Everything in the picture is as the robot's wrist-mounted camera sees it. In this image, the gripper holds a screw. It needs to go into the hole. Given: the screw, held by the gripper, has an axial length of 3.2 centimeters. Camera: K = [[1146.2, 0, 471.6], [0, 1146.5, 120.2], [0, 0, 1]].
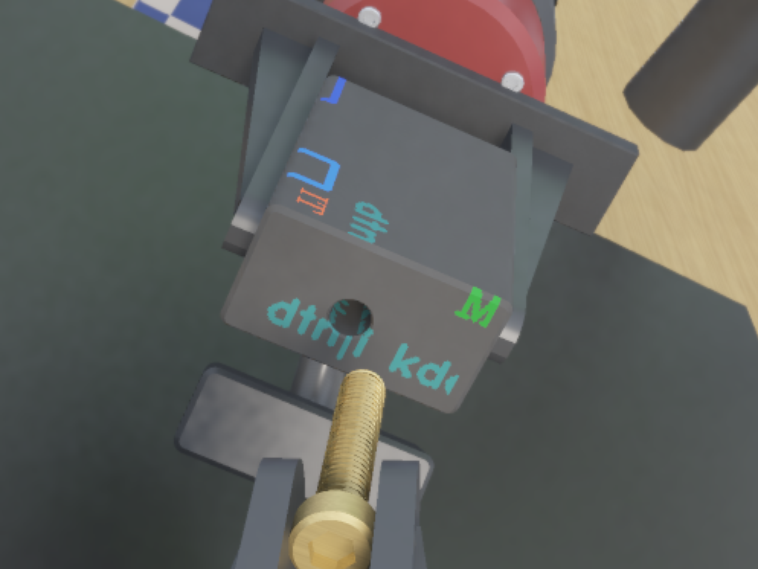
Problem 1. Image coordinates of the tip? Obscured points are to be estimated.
(363, 388)
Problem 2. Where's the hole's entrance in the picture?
(349, 319)
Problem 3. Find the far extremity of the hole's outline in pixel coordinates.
(345, 336)
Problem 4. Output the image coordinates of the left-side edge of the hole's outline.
(328, 314)
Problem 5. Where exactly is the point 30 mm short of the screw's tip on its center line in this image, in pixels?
(333, 542)
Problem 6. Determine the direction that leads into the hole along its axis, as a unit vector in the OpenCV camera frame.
[0.05, -0.39, 0.92]
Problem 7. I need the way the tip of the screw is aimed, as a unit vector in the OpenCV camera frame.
[0.01, -0.32, 0.95]
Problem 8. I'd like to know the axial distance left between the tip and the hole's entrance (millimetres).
26.8 mm
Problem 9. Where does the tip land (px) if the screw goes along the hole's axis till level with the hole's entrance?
(387, 279)
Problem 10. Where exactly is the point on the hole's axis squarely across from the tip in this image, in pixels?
(320, 431)
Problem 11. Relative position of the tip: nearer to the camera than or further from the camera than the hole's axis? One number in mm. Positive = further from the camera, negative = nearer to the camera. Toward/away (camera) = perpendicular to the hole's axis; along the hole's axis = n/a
-8.3
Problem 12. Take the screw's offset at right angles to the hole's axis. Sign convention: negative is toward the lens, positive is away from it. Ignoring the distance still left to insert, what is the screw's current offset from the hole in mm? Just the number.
-8.3
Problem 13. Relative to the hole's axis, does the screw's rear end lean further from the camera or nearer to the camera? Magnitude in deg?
Nearer, 5°
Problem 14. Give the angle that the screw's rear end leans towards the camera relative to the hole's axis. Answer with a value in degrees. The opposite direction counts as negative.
+5
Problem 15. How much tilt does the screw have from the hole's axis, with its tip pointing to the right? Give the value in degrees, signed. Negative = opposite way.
-1
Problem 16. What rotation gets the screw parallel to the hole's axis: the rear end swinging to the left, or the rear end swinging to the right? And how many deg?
Left, 1°
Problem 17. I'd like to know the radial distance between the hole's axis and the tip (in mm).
9.3 mm
